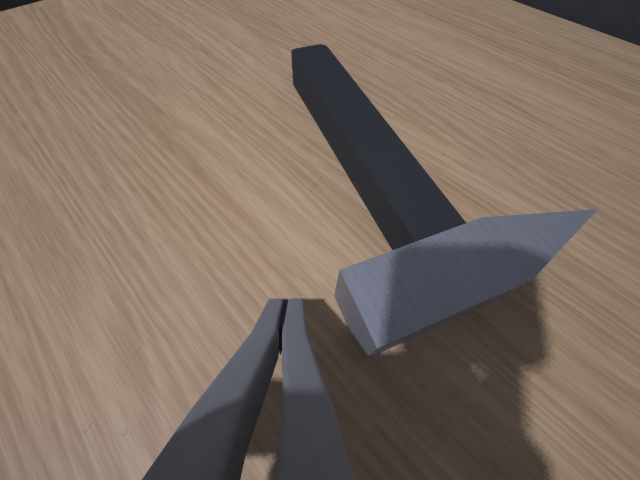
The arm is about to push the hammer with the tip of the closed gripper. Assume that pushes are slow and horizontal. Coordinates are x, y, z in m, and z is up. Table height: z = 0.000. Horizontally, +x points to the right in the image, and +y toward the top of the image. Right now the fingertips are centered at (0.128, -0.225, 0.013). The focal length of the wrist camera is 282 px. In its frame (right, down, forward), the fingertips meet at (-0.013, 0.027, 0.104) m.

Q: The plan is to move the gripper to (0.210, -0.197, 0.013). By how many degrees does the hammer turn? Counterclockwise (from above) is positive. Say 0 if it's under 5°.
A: 0

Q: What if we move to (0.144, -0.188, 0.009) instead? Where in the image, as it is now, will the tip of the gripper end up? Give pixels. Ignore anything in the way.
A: (327, 233)

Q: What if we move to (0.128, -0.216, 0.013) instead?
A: (287, 288)
